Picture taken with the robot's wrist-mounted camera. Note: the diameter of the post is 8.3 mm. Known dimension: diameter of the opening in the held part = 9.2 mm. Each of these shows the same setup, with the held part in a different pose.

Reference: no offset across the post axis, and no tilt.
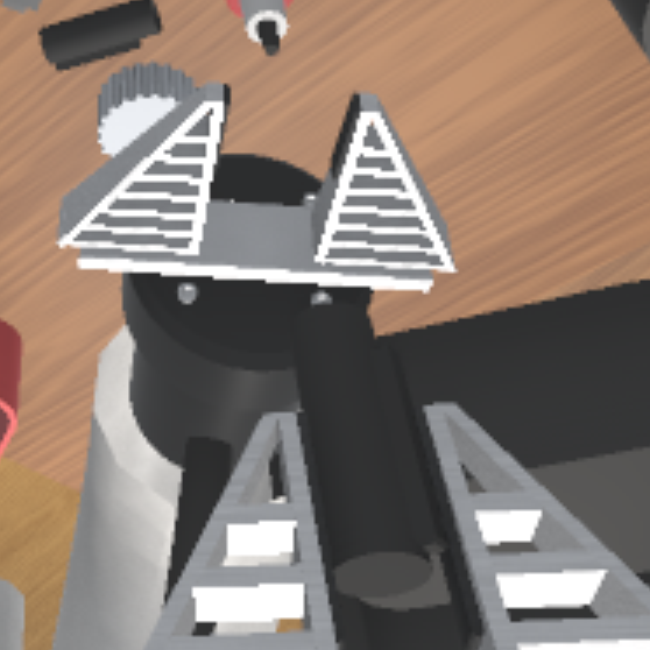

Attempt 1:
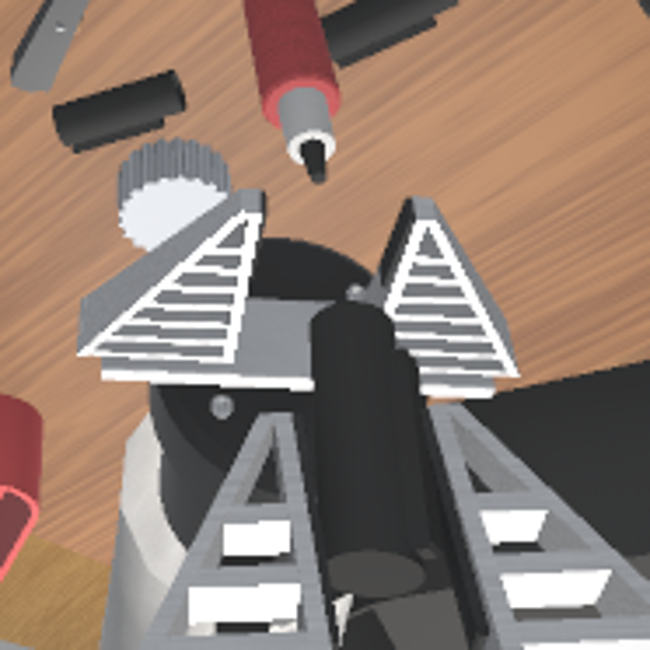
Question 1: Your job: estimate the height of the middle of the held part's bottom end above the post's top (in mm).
26.8 mm

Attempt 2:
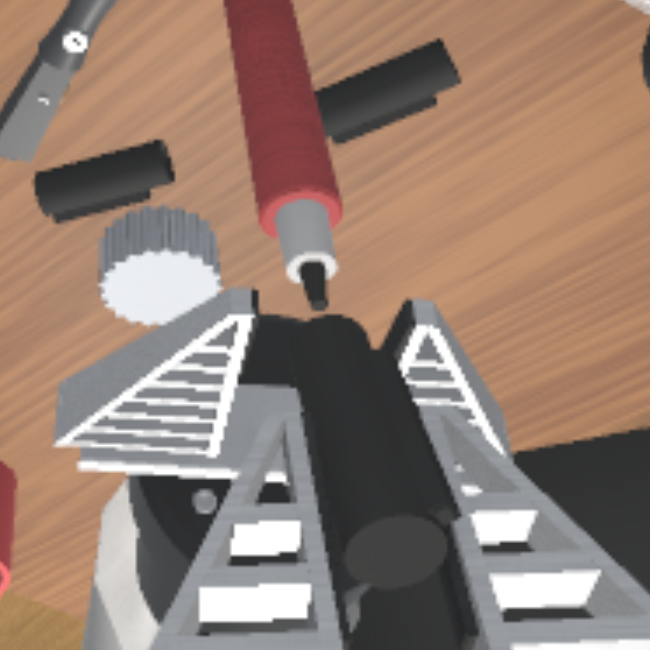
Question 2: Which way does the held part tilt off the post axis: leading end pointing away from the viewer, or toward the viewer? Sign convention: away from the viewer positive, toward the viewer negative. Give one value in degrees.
+14
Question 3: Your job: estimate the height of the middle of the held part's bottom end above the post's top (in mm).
8.4 mm

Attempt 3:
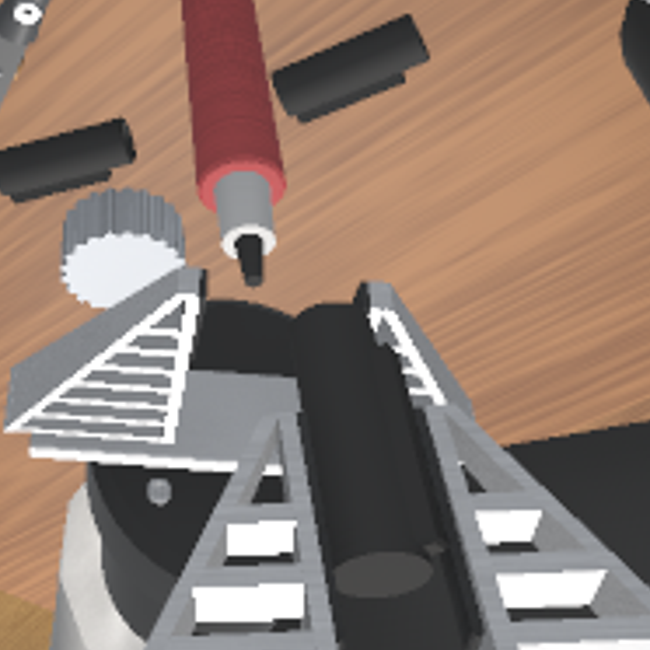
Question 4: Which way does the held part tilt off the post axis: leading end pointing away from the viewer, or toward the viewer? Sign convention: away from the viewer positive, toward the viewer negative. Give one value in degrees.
0
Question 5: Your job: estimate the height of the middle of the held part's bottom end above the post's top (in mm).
4.8 mm

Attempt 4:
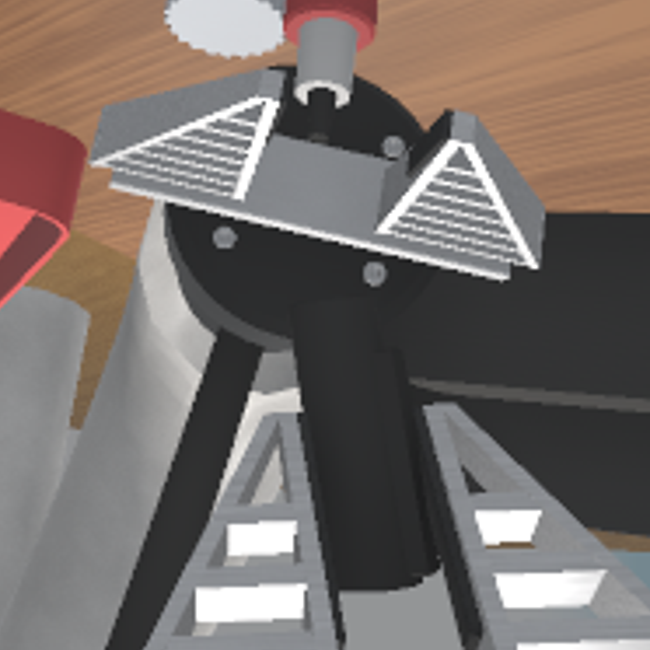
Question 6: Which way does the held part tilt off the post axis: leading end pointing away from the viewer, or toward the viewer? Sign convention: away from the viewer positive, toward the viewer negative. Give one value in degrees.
-13
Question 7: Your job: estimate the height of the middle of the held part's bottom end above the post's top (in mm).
21.1 mm

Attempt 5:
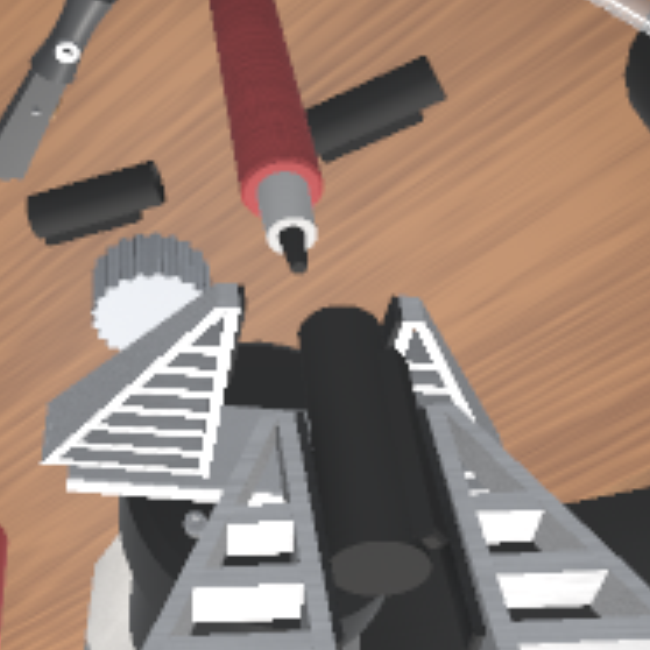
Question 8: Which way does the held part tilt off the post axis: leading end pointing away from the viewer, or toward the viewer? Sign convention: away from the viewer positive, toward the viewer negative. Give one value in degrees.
-1
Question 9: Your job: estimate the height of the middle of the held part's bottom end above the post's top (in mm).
12.1 mm

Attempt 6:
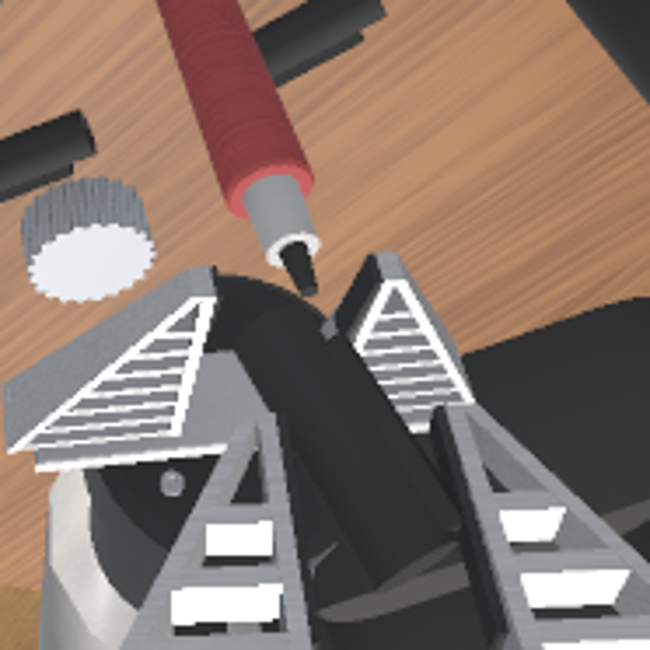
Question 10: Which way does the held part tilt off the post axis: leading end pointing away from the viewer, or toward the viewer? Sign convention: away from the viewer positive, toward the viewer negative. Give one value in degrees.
-10
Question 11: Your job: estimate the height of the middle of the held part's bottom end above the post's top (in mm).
1.5 mm

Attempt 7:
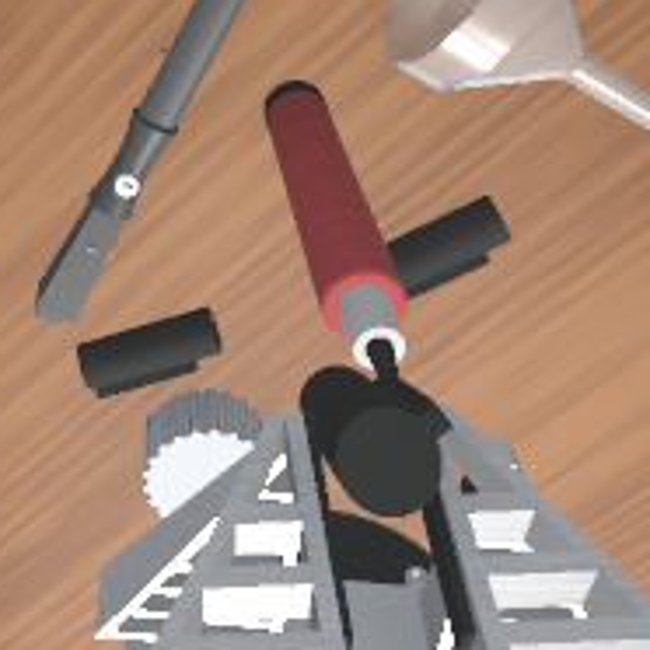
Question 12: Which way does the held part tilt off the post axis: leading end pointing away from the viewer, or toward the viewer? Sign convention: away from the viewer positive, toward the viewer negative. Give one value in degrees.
+31
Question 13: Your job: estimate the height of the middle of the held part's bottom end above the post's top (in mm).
3.1 mm
